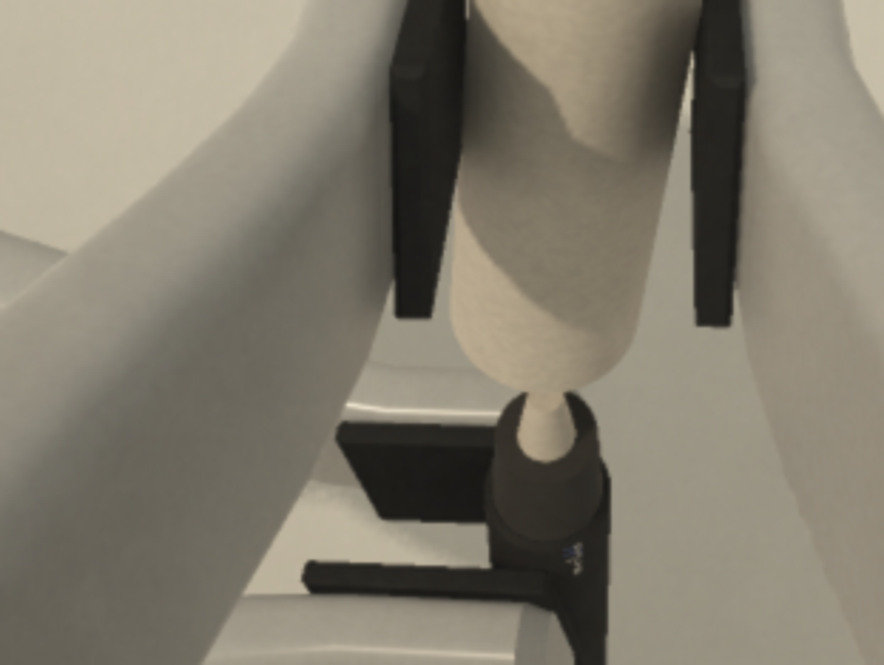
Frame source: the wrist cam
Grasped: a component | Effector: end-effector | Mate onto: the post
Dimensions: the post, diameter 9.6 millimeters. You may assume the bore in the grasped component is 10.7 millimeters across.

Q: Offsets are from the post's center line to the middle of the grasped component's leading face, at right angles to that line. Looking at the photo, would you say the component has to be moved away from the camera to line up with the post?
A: No
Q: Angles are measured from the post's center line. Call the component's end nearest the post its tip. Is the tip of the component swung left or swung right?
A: It's swung left.
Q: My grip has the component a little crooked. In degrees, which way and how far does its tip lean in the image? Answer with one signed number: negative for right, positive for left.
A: 4°
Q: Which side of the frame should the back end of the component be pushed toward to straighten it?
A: Left
